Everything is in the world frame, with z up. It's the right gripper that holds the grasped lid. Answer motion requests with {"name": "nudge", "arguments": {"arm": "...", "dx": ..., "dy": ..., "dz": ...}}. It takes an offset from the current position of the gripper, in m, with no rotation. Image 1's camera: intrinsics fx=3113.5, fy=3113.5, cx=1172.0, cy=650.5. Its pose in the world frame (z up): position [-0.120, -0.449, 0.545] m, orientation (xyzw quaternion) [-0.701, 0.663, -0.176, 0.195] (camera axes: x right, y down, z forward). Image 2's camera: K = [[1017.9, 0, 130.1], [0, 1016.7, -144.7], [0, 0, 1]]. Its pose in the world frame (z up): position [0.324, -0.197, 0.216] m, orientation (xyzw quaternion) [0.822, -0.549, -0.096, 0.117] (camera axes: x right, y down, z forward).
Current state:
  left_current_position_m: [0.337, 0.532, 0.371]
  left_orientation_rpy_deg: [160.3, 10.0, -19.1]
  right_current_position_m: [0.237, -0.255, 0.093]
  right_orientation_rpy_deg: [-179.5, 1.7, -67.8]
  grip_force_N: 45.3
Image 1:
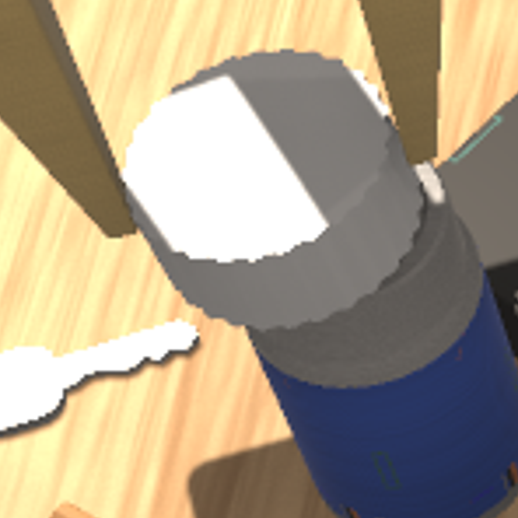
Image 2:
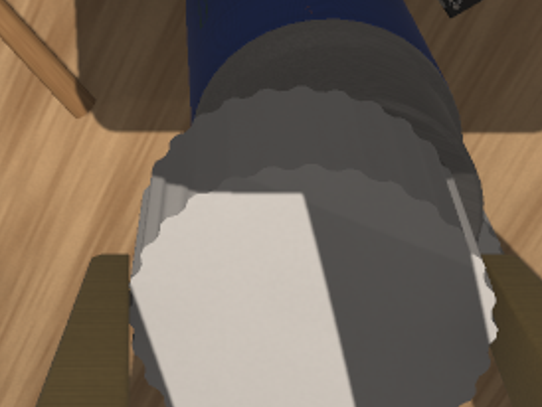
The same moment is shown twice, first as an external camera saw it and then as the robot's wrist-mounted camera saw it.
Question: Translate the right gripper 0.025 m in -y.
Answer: {"name": "nudge", "arguments": {"arm": "right", "dx": 0.000, "dy": -0.025, "dz": 0.000}}
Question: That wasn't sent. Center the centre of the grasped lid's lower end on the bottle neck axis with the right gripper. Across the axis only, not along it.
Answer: {"name": "nudge", "arguments": {"arm": "right", "dx": 0.003, "dy": -0.007, "dz": 0.000}}
